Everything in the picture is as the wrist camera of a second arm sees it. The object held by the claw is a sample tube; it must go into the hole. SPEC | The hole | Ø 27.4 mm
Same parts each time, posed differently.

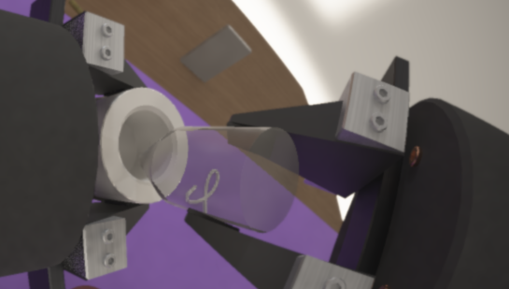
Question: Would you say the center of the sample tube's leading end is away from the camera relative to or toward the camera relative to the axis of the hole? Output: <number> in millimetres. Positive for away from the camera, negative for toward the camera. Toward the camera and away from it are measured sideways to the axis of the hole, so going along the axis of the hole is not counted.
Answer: -3.7
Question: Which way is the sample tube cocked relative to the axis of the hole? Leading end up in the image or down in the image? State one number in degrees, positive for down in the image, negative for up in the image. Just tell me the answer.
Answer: -6
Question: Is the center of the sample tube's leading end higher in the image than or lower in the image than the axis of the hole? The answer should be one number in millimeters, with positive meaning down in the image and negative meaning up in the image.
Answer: +5.4
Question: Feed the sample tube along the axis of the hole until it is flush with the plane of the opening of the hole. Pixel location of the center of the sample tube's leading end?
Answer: (143, 160)

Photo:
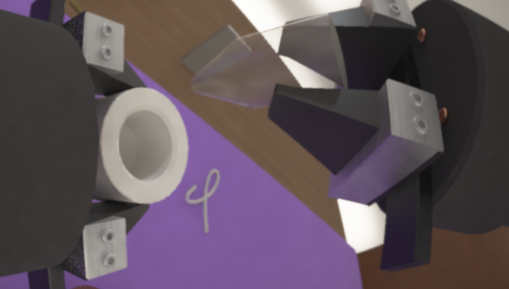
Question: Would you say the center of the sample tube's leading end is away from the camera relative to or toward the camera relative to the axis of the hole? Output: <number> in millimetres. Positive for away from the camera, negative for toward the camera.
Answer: +16.4
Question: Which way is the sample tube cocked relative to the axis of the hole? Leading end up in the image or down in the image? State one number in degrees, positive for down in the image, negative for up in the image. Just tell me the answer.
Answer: 0
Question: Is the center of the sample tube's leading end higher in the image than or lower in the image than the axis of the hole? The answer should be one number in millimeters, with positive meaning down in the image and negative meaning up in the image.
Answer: -19.2
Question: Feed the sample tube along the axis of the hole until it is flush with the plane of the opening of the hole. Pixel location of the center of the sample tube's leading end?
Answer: (170, 91)

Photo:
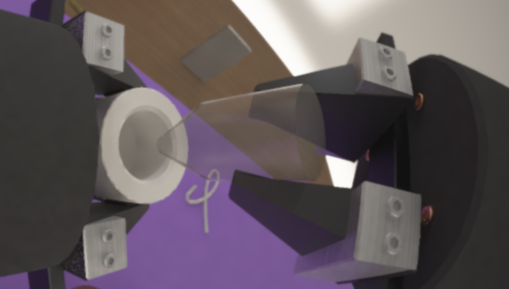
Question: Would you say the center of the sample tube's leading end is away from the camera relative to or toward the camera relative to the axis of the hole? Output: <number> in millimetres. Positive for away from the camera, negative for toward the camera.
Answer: 0.0
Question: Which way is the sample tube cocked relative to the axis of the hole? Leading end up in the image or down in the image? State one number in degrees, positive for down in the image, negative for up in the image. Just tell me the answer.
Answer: 0
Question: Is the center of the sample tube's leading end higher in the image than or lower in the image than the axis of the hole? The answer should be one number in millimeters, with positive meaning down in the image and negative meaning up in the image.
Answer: +0.5
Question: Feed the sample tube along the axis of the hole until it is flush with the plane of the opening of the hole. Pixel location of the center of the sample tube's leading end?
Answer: (150, 146)

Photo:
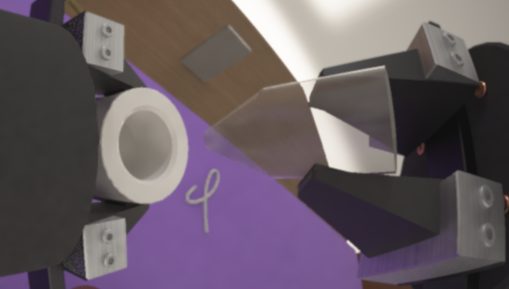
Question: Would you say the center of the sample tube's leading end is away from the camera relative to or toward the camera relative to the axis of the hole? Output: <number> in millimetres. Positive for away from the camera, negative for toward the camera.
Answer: 0.0
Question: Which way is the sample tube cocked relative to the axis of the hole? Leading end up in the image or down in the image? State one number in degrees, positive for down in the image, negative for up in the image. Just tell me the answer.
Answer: 0
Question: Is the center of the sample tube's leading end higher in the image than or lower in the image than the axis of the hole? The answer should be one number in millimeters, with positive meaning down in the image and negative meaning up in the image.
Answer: 0.0
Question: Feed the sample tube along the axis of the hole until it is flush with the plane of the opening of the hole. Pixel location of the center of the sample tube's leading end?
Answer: (150, 145)

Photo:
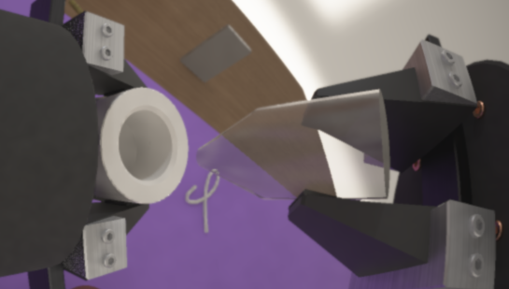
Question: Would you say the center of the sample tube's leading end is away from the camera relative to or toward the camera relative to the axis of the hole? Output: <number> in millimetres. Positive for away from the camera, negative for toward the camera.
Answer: -1.7
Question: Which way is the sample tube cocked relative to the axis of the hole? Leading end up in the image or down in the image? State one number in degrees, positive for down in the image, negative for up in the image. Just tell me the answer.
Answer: 0
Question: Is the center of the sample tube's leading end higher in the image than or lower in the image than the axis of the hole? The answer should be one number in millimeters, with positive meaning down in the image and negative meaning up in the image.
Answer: +5.4
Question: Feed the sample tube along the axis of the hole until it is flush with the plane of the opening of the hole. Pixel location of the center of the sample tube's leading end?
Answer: (147, 159)

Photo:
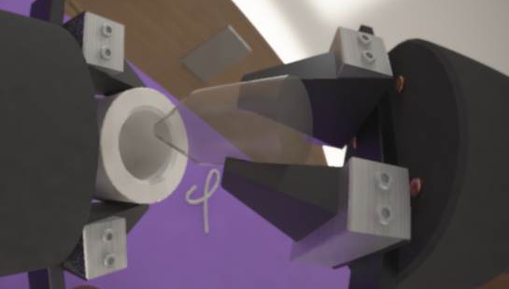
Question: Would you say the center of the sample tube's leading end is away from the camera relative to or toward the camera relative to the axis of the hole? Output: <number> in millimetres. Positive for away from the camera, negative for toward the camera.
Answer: +3.3
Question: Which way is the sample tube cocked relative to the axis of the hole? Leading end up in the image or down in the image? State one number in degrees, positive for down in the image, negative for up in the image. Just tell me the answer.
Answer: -3
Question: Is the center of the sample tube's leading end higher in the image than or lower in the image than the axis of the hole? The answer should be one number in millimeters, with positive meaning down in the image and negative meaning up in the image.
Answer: -5.2
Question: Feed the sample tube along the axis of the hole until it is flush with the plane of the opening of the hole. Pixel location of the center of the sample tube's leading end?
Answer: (154, 130)

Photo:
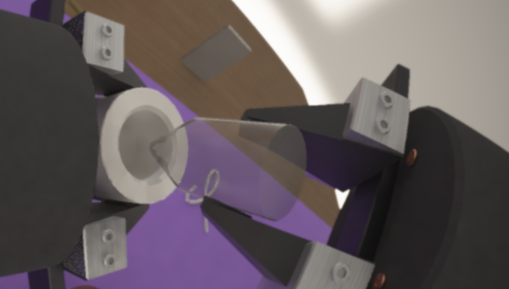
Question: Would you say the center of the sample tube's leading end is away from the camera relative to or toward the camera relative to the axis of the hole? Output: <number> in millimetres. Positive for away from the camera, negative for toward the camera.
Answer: +1.7
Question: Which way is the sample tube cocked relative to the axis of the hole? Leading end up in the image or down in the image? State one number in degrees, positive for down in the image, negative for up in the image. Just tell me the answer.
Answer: -10
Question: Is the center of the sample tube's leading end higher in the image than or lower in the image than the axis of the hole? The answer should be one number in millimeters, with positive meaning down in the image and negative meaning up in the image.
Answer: +1.2
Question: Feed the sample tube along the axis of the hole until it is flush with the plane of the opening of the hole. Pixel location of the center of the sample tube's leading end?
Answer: (153, 147)

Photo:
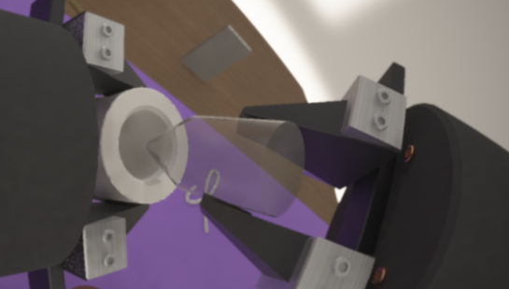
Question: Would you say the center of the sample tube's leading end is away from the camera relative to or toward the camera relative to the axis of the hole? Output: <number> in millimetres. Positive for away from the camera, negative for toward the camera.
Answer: +0.9
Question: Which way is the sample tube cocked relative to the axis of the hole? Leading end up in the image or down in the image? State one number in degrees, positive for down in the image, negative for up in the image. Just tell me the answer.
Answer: -10
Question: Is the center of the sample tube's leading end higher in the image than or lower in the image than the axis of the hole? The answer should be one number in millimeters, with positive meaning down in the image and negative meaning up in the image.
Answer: +0.6
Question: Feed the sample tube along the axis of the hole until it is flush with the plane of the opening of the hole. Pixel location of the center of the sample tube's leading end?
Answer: (152, 146)
